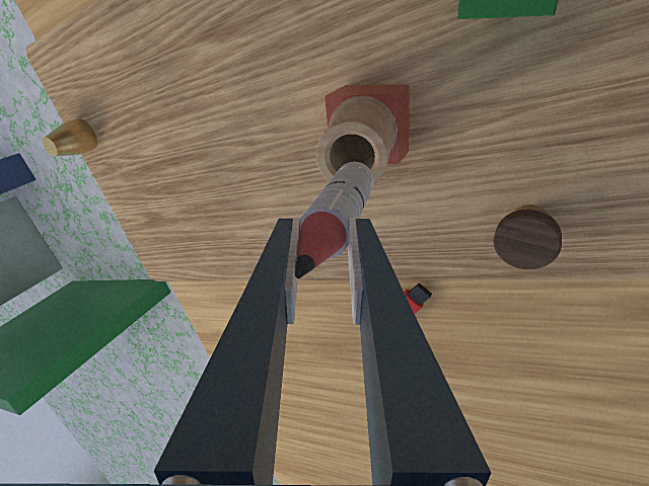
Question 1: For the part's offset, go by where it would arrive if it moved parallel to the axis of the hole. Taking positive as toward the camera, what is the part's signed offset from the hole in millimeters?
-6.0 mm
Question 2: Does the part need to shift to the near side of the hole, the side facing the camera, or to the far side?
near
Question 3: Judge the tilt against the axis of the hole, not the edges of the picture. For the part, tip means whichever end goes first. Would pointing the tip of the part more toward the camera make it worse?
No
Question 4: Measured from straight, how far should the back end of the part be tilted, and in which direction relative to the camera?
7°, away from the camera
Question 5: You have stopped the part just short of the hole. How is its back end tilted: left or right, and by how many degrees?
Left, 4°
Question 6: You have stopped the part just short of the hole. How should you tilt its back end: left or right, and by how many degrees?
Right, 4°
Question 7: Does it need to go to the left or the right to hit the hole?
left
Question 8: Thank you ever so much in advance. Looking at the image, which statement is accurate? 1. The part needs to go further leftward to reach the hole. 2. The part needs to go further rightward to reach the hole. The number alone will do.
1
